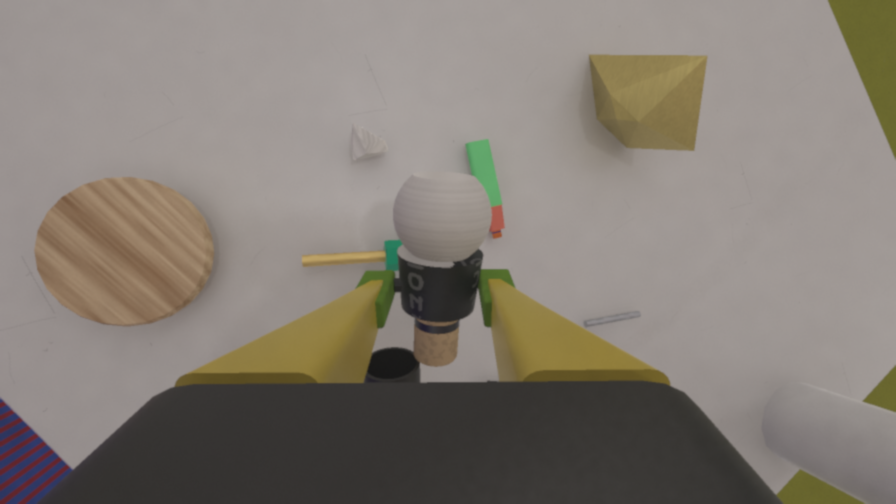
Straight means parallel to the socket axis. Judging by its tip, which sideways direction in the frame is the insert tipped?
Left
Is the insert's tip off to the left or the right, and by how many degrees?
The left, 3°
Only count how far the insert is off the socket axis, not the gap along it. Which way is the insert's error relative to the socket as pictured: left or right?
Right
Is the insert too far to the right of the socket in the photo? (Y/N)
Y
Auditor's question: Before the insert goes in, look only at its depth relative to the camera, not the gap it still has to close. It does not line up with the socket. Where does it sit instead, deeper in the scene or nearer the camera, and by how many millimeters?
Deeper in the scene, 3.3 mm
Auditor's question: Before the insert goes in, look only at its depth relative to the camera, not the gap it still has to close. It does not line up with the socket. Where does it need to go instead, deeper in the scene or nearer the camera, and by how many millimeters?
Nearer the camera, 3.3 mm
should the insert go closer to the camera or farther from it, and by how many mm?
closer to the camera, 3.3 mm
